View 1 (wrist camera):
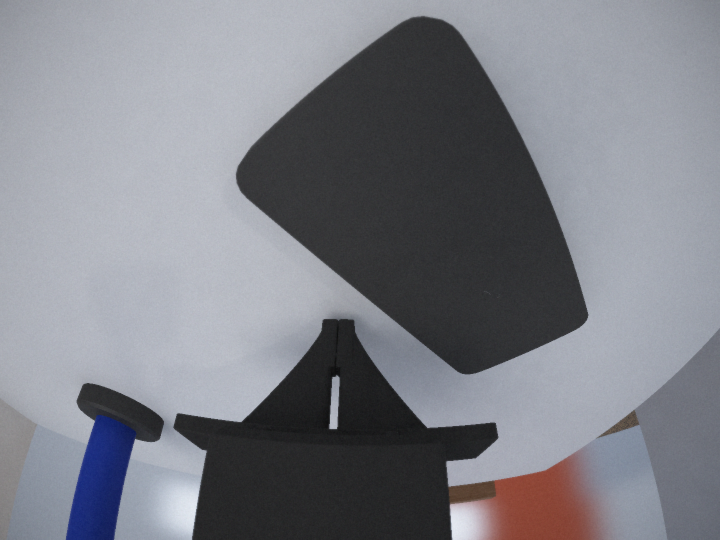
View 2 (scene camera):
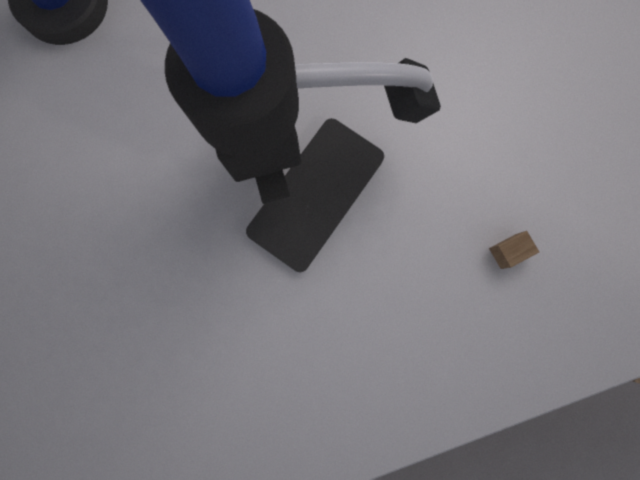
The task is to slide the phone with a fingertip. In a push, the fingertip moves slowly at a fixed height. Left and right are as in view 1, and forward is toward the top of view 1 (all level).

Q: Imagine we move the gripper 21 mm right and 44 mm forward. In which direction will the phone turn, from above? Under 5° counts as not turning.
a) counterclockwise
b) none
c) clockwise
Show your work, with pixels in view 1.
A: The push goes from (339, 325) to (399, 240).
In view 1, it goes mostly up.
The center of mass is at (463, 260).
The push's line passes left of the center of mass.
Pushing up, left of the center of mass, turns it clockwise.
Answer: c

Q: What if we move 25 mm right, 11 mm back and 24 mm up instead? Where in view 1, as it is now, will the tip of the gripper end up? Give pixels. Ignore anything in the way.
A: (402, 392)

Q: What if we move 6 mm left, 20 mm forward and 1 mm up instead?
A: (319, 293)

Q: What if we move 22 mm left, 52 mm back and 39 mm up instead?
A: (295, 452)
